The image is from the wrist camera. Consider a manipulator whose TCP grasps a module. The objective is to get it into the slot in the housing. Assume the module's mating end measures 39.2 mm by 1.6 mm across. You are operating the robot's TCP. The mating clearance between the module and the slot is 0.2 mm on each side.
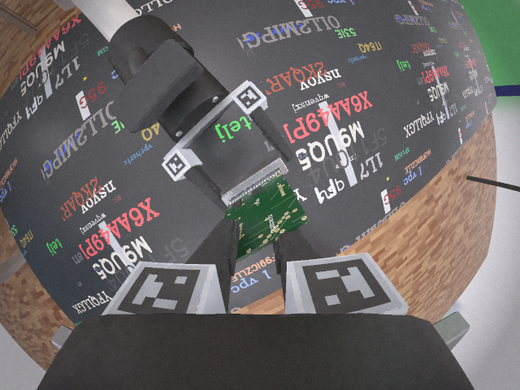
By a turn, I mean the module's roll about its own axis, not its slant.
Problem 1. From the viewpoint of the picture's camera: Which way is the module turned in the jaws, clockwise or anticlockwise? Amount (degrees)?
anticlockwise, 31°
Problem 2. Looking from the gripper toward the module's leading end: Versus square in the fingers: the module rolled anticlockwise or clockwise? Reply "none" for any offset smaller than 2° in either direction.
anticlockwise
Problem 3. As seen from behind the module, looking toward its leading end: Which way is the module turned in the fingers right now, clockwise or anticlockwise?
anticlockwise
